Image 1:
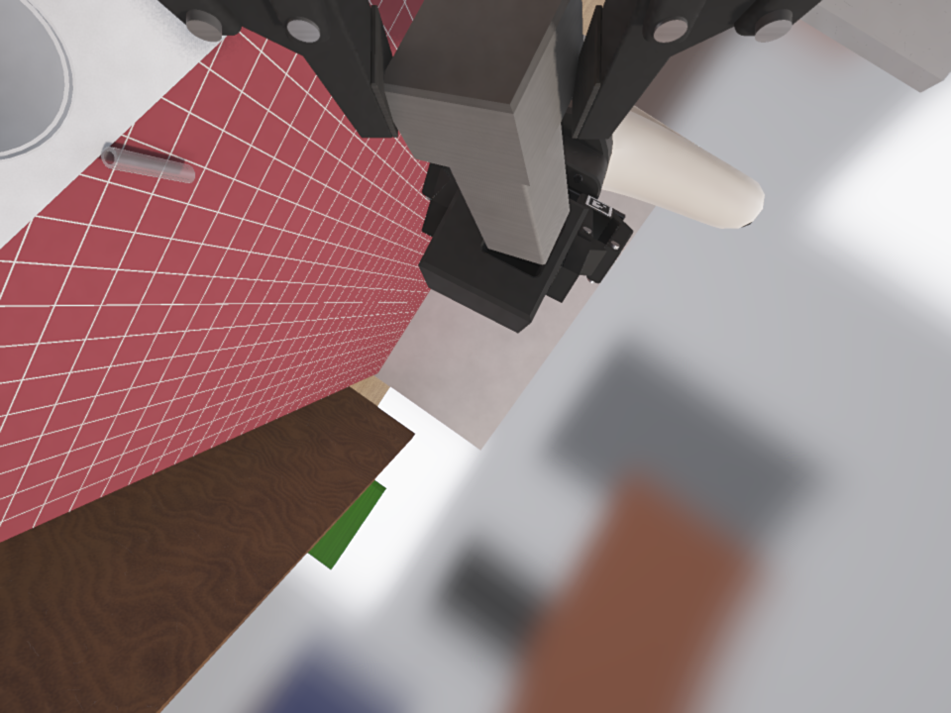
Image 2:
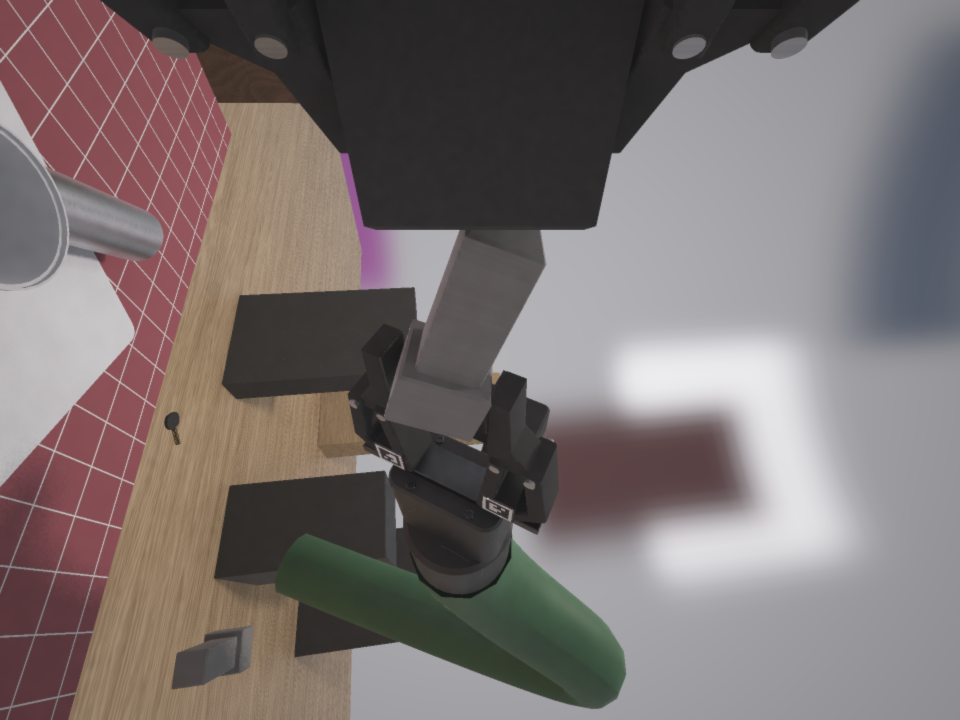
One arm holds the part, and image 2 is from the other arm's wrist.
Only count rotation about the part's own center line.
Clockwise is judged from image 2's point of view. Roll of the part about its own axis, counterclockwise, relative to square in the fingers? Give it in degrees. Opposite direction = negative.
25
